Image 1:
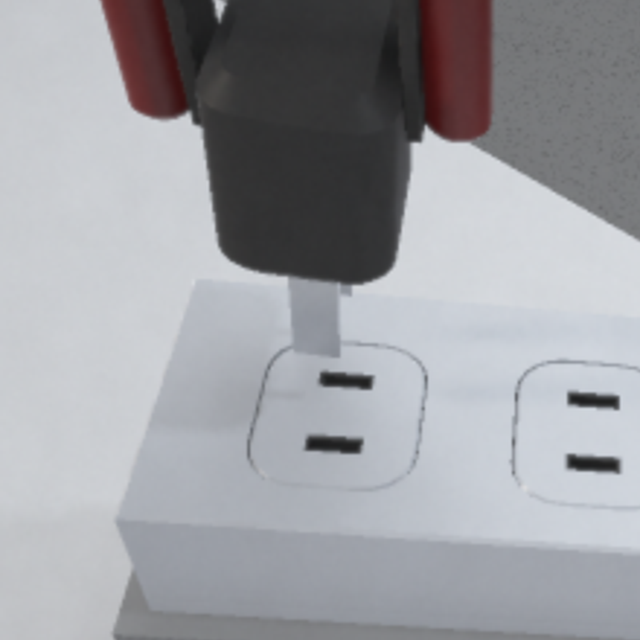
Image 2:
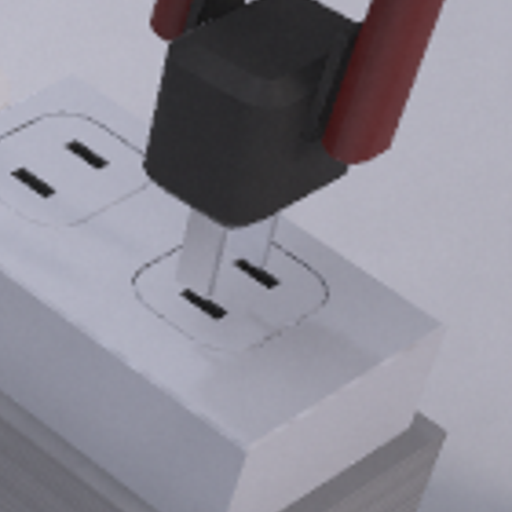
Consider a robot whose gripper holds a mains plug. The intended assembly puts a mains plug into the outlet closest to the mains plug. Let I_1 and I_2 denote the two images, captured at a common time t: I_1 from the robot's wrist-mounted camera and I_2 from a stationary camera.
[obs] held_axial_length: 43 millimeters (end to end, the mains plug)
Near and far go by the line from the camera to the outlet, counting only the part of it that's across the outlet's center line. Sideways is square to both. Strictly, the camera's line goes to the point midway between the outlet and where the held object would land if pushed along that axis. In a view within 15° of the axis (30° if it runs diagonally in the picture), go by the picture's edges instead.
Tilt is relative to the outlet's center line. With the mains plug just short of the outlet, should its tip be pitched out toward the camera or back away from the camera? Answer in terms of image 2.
Back away from the camera
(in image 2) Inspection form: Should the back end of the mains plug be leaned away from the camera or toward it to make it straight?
The back end should be leaned 2.6° toward the camera.
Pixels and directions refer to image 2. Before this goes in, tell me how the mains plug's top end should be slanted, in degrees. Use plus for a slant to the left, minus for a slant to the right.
-2.6°
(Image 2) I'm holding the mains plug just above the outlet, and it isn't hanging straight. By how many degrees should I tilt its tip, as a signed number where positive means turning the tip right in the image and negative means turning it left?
-2.6°
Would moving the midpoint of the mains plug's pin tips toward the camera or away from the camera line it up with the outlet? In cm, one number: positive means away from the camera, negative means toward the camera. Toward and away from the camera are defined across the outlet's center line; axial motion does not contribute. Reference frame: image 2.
0.88
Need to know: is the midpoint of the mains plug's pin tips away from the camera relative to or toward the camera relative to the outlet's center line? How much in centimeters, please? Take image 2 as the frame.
0.88 cm toward
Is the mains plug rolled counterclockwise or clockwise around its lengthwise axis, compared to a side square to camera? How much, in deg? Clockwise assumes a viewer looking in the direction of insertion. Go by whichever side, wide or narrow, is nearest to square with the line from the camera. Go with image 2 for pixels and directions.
32.5 deg clockwise
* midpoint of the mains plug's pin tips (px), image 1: (324, 322)
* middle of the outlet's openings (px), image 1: (340, 411)
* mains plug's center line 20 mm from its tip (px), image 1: (319, 203)
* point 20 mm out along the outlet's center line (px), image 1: (327, 302)
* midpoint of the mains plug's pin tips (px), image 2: (220, 274)
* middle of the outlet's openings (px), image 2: (230, 287)
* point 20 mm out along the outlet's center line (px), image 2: (260, 188)
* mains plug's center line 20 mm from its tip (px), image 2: (245, 167)
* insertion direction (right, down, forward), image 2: [-0.06, 0.70, 0.71]
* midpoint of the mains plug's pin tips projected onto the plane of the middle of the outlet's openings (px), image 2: (206, 318)
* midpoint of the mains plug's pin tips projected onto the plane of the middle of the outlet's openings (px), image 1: (330, 368)
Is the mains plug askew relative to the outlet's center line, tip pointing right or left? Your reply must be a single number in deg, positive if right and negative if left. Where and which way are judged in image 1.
-3.3
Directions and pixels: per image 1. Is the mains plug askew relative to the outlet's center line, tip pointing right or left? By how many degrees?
3.3 deg left
